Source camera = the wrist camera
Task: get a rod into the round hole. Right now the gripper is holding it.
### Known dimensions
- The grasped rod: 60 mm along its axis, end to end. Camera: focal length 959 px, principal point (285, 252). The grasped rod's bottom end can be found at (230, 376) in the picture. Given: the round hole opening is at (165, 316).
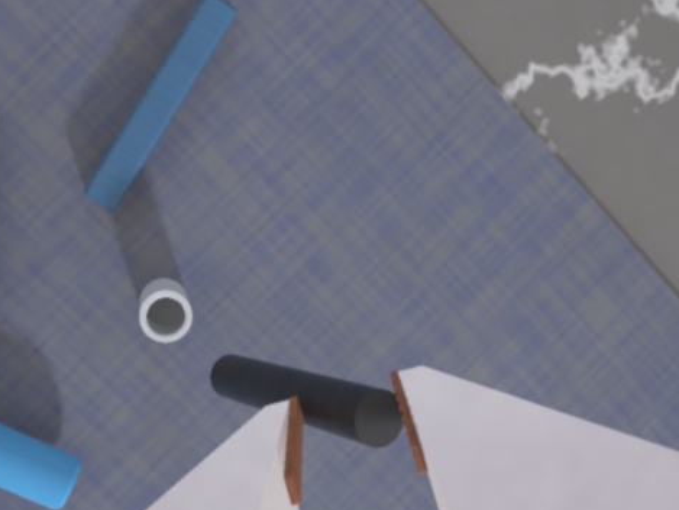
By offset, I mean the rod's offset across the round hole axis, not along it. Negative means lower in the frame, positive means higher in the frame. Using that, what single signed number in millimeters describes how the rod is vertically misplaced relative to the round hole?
-7.3 mm
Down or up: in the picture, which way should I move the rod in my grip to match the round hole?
up
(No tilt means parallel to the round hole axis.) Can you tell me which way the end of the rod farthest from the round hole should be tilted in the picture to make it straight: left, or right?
Left
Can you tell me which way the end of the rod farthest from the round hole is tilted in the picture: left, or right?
Right
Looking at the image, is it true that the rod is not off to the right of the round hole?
No
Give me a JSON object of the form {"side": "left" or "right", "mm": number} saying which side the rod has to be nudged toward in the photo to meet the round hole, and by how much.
{"side": "left", "mm": 13.1}
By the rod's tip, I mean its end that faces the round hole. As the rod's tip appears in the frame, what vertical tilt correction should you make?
Tip tilted up
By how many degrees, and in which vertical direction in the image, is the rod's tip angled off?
5° down
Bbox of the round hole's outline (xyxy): [146, 297, 185, 335]
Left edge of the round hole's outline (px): (146, 317)
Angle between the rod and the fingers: 30°
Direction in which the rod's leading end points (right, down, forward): [-0.46, 0.00, 0.89]
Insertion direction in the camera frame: [-0.15, -0.10, 0.98]
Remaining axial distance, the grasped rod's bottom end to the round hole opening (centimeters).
Hard to tell when looking along the axis: probably 1.90 to 4.40 cm. A side view would settle it.
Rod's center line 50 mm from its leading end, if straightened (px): (256, 443)
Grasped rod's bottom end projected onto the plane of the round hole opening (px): (217, 343)
